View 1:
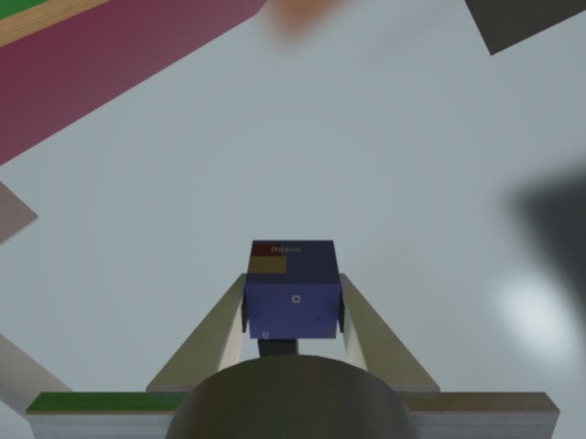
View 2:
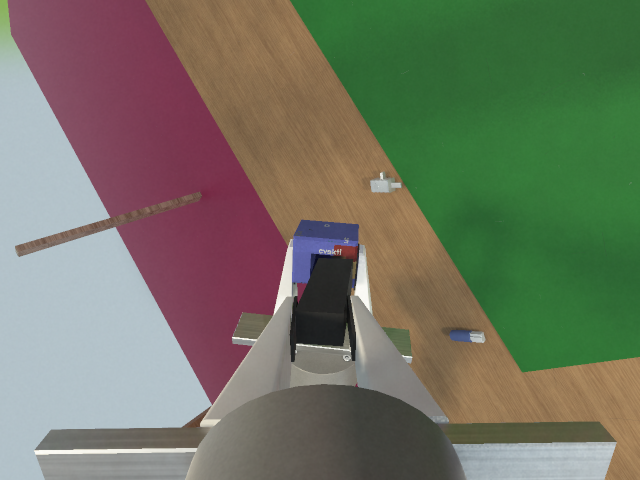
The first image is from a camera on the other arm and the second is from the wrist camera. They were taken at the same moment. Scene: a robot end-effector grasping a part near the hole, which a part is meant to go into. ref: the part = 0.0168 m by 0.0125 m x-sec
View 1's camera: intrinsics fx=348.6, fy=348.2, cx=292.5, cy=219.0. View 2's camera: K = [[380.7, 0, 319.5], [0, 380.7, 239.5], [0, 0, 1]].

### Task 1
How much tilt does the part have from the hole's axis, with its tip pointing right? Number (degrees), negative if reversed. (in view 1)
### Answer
-2
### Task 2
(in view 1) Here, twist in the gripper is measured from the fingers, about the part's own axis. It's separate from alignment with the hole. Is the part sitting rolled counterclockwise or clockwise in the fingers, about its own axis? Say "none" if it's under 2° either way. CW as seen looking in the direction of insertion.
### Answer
none
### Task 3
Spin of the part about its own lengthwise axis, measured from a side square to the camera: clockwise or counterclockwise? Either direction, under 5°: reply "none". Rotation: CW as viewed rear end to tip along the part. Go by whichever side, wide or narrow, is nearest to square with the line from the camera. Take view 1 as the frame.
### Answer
counterclockwise
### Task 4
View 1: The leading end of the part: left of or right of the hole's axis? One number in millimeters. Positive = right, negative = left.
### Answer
-5
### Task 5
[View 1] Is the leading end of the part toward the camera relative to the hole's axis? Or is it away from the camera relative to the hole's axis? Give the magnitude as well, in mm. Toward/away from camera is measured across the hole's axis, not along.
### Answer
away, 4 mm
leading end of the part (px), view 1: (277, 330)
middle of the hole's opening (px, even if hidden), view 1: (288, 318)
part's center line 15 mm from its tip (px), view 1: (279, 350)
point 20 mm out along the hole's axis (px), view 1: (288, 349)
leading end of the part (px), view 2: (335, 270)
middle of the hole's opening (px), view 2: (327, 267)
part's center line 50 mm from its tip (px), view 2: (322, 316)
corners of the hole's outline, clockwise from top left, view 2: (310, 253), (345, 256), (343, 280), (309, 277)
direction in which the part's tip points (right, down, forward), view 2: [0.14, -0.27, 0.95]
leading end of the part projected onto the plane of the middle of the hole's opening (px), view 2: (337, 261)
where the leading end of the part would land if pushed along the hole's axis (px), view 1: (277, 312)
